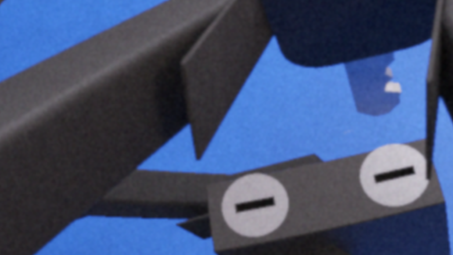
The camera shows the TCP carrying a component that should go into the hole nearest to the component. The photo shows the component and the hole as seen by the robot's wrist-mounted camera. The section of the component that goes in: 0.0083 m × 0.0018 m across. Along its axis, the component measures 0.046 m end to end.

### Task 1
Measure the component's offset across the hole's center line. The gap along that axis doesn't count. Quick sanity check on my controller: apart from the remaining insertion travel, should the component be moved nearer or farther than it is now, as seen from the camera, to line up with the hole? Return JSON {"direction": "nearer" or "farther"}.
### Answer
{"direction": "nearer"}

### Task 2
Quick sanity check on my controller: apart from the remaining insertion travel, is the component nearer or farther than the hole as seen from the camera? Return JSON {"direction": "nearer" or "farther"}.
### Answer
{"direction": "farther"}
